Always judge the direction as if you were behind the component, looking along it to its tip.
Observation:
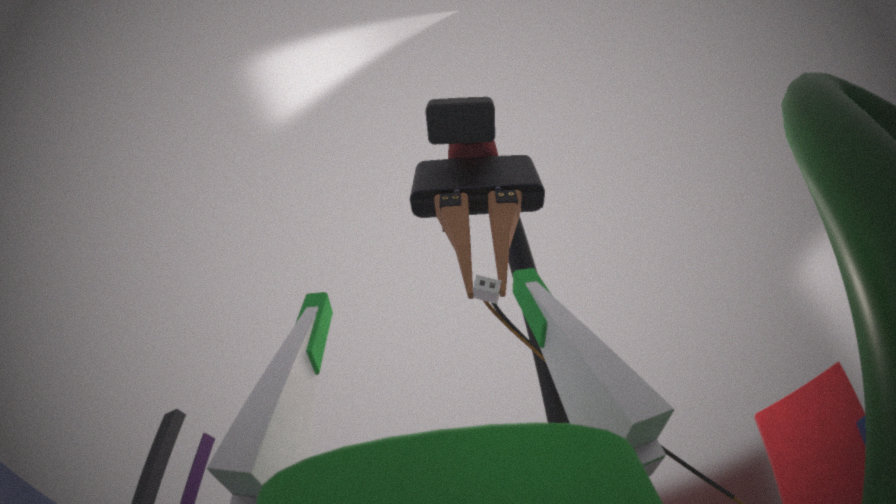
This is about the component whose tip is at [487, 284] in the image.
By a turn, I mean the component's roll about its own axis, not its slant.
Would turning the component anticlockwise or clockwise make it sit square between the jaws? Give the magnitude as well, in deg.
Clockwise, 18°
